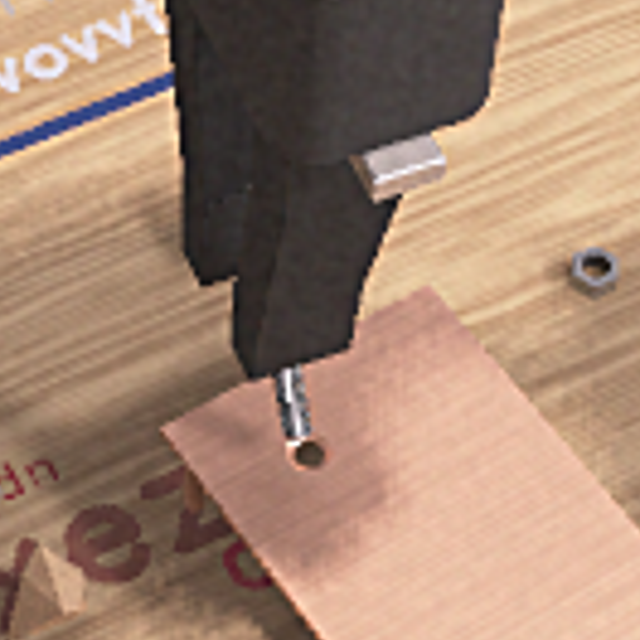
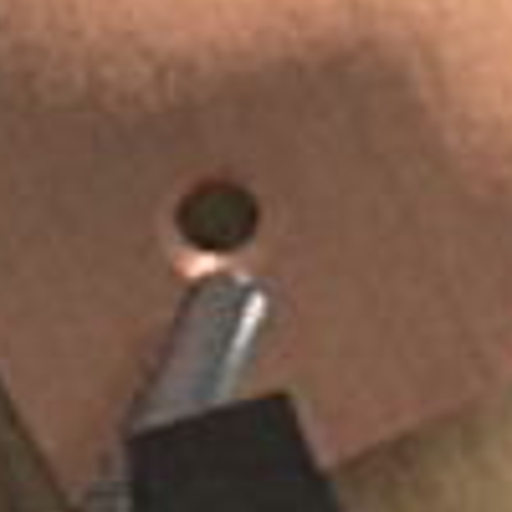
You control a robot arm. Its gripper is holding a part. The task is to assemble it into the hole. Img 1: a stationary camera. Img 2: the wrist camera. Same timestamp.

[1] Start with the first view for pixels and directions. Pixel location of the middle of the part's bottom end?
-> (297, 432)
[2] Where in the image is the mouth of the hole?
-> (308, 451)
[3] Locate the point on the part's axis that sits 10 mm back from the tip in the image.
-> (290, 392)
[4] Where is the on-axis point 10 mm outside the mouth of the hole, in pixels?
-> (311, 423)
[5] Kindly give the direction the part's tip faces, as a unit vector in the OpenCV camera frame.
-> [0.15, 0.83, 0.53]
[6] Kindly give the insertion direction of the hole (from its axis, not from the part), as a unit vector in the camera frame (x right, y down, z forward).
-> [-0.04, 0.64, 0.77]
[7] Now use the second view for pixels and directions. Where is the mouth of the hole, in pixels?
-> (218, 223)
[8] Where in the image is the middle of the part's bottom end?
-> (227, 300)
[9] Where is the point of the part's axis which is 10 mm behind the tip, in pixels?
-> (189, 380)
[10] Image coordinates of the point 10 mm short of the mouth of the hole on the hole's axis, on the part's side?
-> (227, 280)
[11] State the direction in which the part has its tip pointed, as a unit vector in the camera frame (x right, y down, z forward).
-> [0.33, -0.43, 0.84]
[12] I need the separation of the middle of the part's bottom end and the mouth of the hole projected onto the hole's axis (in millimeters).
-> 7.6 mm
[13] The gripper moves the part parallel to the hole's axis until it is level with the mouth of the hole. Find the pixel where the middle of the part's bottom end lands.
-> (220, 256)
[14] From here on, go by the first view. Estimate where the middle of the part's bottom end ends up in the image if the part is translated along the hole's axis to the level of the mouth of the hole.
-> (295, 453)
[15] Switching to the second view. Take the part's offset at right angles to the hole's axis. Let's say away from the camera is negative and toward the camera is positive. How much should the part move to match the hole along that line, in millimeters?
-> +2.6 mm
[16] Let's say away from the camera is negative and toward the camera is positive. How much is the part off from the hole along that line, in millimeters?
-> -2.6 mm
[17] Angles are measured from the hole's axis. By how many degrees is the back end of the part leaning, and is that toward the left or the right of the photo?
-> 20°, toward the left.
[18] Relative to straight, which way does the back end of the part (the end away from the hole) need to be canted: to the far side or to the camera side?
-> Camera side
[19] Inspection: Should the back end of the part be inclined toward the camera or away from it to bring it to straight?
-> The back end should be inclined 7° toward the camera.
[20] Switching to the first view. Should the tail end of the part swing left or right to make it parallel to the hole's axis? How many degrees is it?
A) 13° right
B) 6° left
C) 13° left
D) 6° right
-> A
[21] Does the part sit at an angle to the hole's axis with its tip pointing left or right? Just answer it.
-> right
